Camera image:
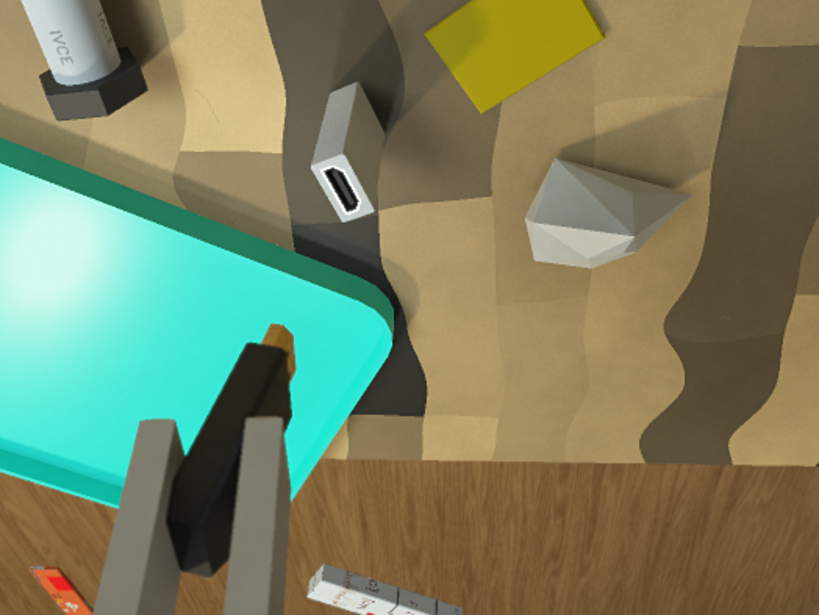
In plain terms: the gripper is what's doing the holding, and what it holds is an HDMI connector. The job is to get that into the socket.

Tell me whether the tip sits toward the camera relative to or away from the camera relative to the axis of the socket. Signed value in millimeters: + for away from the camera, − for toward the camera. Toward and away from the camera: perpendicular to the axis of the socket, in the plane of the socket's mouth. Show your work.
Tip at (284, 350), socket at (343, 189)
Gap along the axis ≈ 65.1 mm
Pushed straight in, it lands at (324, 176)
Its miss has a component of 8.6 px toward the camera
Scale that way ≈ 3.2 px/mm
Offset = 8.6 / 3.2 = 2.7 mm
Answer: -2.7
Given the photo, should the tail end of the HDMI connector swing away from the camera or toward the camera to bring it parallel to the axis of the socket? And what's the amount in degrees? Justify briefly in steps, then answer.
Tip at (284, 350)
30 mm back along its center line: (231, 461)
If it were straight, that would be at (256, 469)
The difference has a component of 0.9 px toward the camera
At about 3.33 px/mm, that's 0.9 / 3.33 = 0.3 mm
Its tail end leans asin(0.3 / 30) = 1° that way, so its tip points away from the camera
Answer: Away, 1°
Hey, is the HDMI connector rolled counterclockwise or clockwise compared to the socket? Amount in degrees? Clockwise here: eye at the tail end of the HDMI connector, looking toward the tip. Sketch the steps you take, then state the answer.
Across its tip, its midline runs from (274, 348) to (295, 351)
Matched to the socket, that would run from (275, 351) to (293, 348)
So it's rolled about 25° clockwise
Answer: Clockwise, 25°
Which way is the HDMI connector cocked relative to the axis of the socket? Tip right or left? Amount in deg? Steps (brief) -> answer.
Tip at (284, 350)
30 mm back along its center line: (231, 461)
If it were straight, that would be at (256, 469)
The difference has a component of 26.6 px left
At about 5.68 px/mm, that's 26.6 / 5.68 = 4.7 mm
Its tail end leans asin(4.7 / 30) = 9° that way, so its tip points right
Answer: Right, 9°
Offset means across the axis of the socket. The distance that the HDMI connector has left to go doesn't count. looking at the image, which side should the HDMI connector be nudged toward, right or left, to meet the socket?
right
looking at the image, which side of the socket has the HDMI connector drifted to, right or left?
left
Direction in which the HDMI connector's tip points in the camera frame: [0.26, -0.64, 0.72]
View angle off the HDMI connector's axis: 46°
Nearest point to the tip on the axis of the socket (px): (308, 364)
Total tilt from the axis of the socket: 9°
